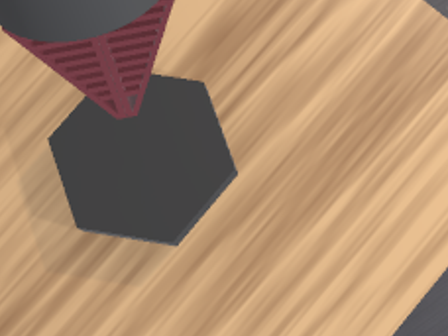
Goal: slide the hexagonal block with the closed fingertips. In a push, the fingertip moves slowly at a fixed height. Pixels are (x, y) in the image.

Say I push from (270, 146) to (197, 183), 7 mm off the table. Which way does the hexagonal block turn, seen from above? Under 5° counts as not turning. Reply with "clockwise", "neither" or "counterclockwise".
clockwise
